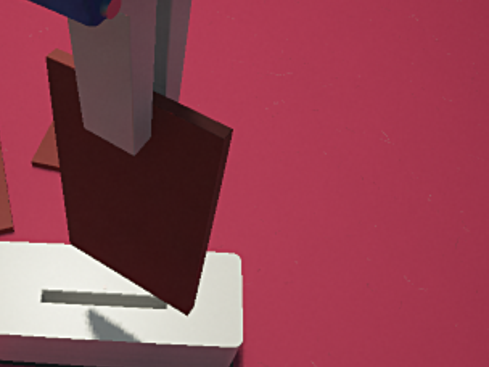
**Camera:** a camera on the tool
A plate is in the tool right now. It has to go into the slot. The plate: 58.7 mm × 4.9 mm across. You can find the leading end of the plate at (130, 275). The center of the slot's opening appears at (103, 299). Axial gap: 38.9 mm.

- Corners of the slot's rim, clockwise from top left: (42, 290), (167, 296), (166, 308), (40, 301)
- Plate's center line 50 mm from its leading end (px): (131, 200)
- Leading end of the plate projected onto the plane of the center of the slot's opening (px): (129, 312)
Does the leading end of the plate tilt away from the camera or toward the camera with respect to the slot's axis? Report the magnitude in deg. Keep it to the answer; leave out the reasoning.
Toward, 4 deg
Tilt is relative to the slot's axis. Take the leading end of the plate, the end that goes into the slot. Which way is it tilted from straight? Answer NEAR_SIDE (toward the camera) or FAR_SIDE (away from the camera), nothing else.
NEAR_SIDE
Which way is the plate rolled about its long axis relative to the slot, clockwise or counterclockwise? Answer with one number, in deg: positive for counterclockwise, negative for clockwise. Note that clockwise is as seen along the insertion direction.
-32
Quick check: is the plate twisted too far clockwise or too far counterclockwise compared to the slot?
clockwise
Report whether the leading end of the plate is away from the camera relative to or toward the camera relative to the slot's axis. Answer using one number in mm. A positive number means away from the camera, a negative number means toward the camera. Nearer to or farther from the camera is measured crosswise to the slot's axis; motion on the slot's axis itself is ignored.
-7
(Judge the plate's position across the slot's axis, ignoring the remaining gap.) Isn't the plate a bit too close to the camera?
Yes
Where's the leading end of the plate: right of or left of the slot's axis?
Right
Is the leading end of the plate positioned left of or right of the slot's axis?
Right
